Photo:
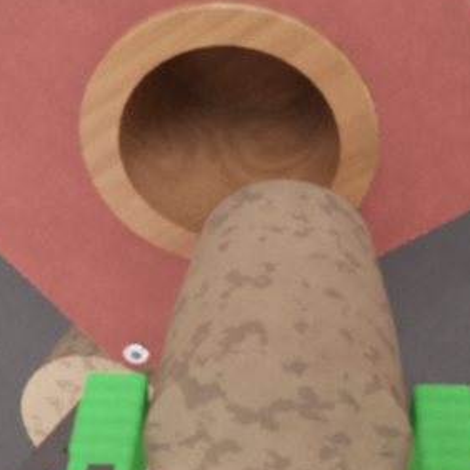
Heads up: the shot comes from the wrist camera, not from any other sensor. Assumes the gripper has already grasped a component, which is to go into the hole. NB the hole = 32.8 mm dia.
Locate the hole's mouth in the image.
(229, 149)
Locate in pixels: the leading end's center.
(285, 253)
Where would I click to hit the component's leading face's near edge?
(292, 180)
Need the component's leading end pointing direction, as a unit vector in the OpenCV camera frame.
[0.02, -0.66, 0.75]
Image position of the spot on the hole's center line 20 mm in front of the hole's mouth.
(219, 229)
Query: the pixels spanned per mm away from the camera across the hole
5.9
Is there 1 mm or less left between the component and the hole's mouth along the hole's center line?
yes
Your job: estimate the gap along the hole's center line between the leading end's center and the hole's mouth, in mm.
0.2
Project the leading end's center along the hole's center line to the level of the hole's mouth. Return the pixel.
(285, 252)
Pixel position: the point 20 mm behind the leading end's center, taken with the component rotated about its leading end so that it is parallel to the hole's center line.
(282, 337)
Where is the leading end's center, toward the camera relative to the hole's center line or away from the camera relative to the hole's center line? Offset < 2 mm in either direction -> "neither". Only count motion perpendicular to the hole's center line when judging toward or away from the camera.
away
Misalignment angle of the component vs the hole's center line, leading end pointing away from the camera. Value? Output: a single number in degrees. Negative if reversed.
0
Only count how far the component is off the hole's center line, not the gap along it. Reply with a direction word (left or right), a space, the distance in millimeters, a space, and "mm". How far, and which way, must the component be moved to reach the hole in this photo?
left 9.8 mm
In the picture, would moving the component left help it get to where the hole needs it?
Yes
